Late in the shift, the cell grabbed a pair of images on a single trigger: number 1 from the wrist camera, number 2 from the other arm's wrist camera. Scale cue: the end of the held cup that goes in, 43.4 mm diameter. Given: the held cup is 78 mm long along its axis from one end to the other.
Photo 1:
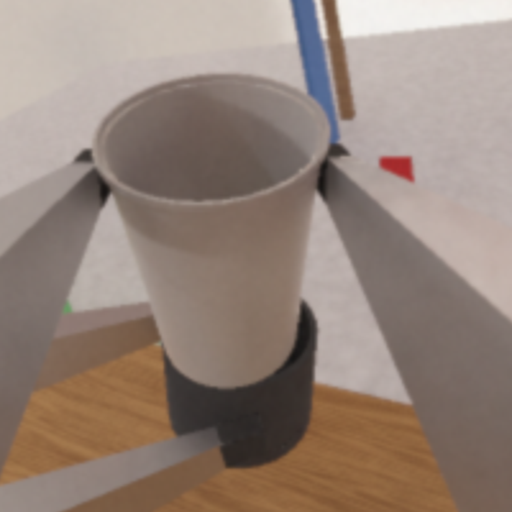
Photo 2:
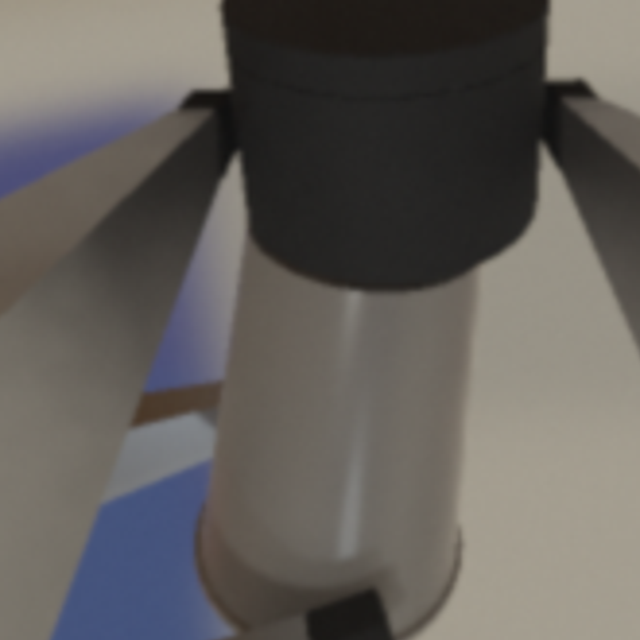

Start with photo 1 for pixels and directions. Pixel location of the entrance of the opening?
[239, 324]
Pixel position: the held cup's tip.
[229, 327]
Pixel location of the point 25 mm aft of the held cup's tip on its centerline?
[224, 275]
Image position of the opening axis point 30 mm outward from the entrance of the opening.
[238, 252]
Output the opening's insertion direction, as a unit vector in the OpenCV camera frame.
[0.01, 0.88, 0.48]
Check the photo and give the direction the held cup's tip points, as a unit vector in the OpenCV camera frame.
[0.06, 0.79, 0.61]
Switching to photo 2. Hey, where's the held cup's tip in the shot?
[367, 224]
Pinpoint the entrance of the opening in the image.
[392, 192]
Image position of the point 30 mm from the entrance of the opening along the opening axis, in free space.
[396, 319]
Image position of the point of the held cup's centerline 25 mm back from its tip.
[354, 337]
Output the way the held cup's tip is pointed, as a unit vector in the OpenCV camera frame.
[0.13, -0.91, -0.39]
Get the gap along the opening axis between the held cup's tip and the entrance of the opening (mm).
3.8
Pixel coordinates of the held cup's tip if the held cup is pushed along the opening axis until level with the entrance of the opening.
[367, 207]
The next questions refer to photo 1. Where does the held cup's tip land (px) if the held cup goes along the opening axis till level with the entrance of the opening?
[229, 336]
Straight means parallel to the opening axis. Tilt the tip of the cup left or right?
Left
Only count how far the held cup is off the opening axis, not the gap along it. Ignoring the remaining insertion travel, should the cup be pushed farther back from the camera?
Yes.
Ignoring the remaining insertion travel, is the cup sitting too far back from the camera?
No.
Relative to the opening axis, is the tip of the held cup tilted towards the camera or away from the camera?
Away
